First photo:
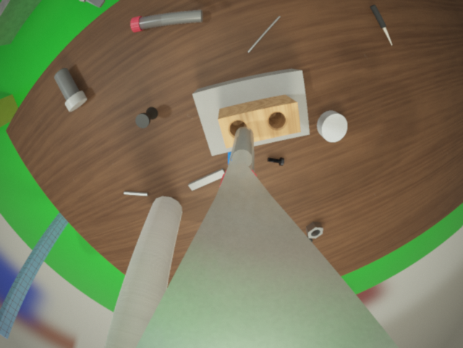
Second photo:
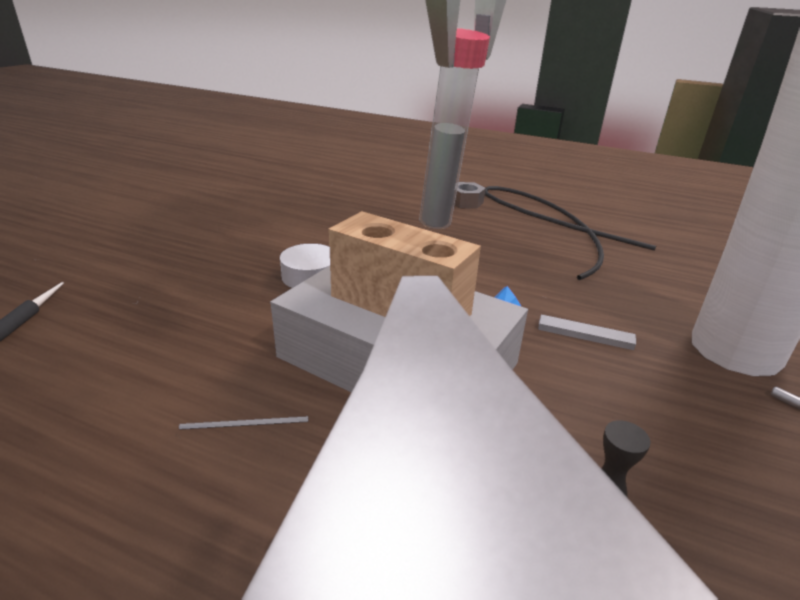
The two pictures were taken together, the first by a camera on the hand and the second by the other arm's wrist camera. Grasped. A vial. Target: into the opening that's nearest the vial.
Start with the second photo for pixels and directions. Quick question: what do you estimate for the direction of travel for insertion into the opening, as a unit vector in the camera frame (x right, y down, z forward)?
[-0.04, 0.85, 0.53]

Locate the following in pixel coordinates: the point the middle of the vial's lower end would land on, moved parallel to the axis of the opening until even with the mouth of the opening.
(433, 245)

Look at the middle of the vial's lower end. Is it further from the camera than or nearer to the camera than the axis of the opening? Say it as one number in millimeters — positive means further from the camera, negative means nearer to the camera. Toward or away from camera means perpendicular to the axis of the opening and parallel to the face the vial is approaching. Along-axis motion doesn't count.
4.6

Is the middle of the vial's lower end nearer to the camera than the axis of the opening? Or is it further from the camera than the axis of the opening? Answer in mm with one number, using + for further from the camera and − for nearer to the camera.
4.6

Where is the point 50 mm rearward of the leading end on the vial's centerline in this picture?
(447, 143)

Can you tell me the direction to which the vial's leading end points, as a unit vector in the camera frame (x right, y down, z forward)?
[-0.11, 0.79, 0.61]

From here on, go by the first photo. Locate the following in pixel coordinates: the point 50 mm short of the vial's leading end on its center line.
(242, 154)

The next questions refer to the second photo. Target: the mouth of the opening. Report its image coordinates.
(438, 248)

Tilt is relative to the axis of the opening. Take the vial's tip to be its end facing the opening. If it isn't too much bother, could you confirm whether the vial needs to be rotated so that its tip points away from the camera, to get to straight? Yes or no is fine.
No

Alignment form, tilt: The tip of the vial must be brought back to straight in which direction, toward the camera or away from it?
The tip must be brought back 5° toward the camera.

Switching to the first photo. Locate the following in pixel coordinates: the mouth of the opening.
(238, 129)

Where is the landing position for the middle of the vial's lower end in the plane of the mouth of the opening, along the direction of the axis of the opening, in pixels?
(243, 130)

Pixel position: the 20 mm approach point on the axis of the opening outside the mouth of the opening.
(239, 135)

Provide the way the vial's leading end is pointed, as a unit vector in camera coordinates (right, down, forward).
[0.09, -0.50, 0.86]

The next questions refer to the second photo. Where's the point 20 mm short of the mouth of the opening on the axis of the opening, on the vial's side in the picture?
(440, 219)

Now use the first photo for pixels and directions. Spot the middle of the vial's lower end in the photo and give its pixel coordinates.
(244, 135)

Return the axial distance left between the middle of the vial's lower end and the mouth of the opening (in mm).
15.7 mm

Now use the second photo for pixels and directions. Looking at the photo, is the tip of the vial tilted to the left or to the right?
To the left.

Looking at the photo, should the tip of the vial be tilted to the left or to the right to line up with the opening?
To the right.

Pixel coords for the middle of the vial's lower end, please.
(434, 222)

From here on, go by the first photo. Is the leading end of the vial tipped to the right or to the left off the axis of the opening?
right
